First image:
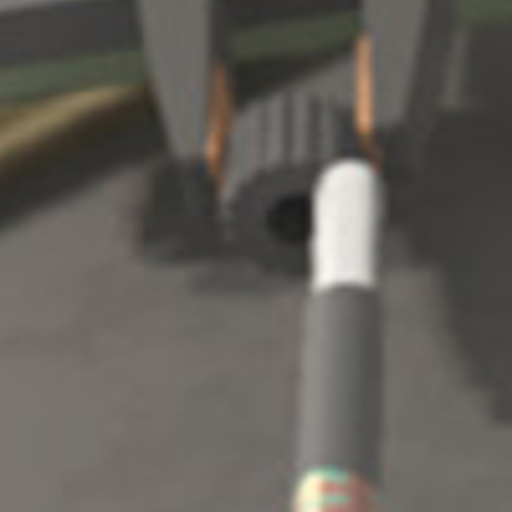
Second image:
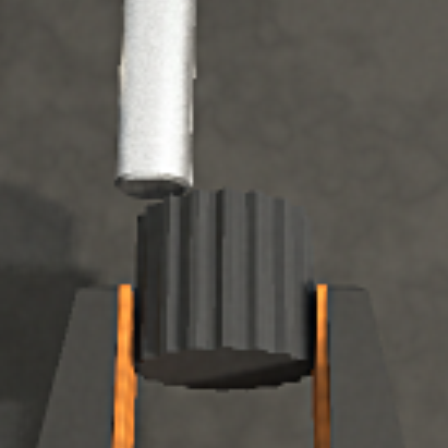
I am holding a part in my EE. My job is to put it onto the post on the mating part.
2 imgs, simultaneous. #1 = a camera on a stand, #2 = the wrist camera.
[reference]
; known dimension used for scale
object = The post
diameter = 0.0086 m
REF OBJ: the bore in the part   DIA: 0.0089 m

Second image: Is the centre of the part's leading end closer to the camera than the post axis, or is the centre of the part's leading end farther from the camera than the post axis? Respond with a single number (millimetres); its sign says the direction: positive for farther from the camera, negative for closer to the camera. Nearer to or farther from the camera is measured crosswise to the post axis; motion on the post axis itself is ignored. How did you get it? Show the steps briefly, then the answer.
The second image: leading end at [224, 223], post at [152, 189]
The first image: leading end at [298, 219], post at [351, 189]
Let g be the gap along the axis, d the offset away from the second image's camera, and s the offset to the right in the second image
s ≈ 8.4 mm
In the second image it looks 3.6 mm out along the axis: 0.94 g + 0.34 d - 0.01 s = 3.6
In the first image it looks -4.5 mm out along the axis: 0.5 g - 0.83 d - 0.25 s = -4.5
Solving: g = 2.4 mm, d = 4.3 mm
Final answer: +4.3

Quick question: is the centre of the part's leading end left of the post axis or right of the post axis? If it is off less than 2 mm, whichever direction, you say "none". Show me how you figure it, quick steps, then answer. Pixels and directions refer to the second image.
Leading end at [224, 223], post at [152, 189]
Gap along the axis ≈ 2.4 mm
Pushed straight on, it lands at [225, 204]
Its miss has a component of 73.6 px right
Scale that way ≈ 8.72 px/mm
Offset = 73.6 / 8.72 = 8.4 mm
Final answer: right
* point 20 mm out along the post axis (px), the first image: [354, 119]
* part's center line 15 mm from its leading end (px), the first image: [299, 161]
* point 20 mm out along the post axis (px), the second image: [144, 364]
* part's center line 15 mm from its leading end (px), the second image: [224, 348]
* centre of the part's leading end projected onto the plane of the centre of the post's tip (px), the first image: [298, 228]

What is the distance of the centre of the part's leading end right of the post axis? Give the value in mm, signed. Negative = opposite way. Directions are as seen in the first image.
-6.8

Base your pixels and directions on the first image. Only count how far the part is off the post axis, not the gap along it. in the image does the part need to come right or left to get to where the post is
right

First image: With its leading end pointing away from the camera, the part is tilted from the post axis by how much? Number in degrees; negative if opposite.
+3

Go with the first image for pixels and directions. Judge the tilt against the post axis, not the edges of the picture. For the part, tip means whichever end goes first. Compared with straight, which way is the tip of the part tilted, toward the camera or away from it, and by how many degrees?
Away from the camera, 3°
